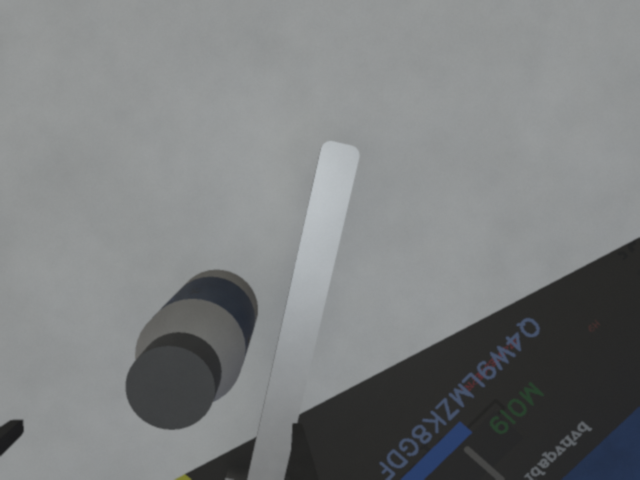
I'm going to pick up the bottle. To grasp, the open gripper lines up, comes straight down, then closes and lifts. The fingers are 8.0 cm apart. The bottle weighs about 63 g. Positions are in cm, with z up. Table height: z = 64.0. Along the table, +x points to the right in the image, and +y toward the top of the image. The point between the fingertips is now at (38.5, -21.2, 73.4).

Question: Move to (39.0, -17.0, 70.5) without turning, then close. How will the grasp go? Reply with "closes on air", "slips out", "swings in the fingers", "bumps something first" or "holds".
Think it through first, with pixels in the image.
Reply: Open fingertips: (71, 268) and (306, 273)
Their height above the table: 6.5 cm
Way in: clear.
Between the pads: nothing. They close 1.4 cm to the side of it.
Answer: closes on air
